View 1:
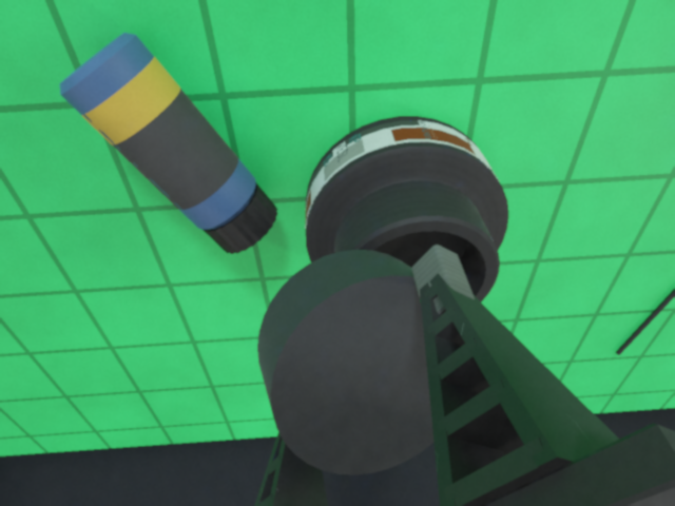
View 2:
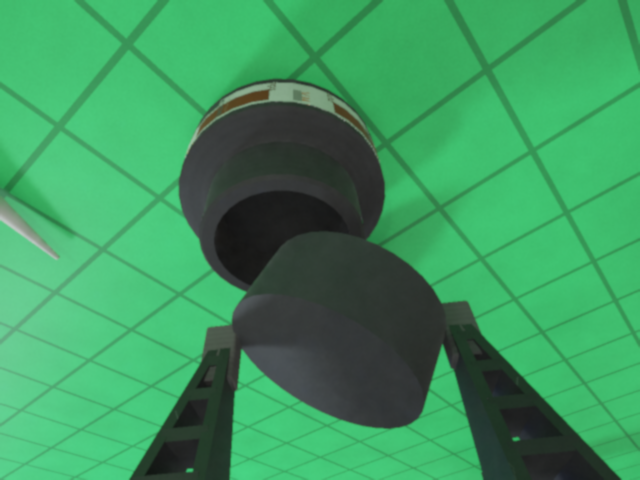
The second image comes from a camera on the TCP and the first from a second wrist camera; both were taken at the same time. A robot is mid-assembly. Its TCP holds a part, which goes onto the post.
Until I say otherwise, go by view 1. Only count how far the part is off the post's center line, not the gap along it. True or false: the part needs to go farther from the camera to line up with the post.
False
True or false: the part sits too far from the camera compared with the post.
True
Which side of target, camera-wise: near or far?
Far.
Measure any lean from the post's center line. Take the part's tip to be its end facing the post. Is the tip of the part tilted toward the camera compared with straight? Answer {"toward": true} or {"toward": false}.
{"toward": false}
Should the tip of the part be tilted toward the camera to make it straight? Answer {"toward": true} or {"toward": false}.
{"toward": true}
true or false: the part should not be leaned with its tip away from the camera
true
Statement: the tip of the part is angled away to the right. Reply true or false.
false
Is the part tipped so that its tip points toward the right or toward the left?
Its tip points toward the left.
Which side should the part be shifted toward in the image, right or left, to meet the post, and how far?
Right, 24 mm
